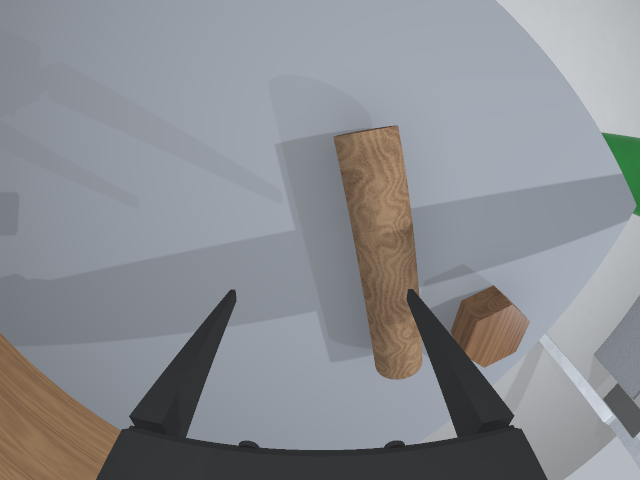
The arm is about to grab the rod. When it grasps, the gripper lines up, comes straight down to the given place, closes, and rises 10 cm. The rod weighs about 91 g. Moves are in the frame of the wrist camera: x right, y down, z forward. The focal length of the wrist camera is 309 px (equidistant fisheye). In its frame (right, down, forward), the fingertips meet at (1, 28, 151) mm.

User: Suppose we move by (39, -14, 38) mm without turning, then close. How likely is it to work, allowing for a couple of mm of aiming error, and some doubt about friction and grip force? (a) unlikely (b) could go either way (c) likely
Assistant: c
